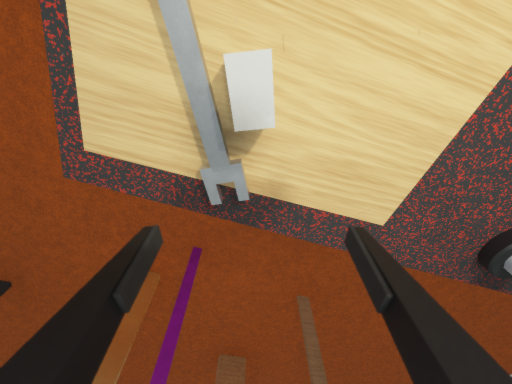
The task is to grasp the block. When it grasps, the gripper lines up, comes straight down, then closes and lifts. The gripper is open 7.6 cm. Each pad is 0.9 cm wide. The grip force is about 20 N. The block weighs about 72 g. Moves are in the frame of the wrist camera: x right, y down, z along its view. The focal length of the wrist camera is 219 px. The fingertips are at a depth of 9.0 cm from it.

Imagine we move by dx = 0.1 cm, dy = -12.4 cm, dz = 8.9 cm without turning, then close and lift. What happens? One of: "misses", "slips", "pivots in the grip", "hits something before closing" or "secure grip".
secure grip

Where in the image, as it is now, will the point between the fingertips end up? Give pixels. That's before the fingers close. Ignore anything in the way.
[255, 60]

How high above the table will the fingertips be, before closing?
1.8 cm
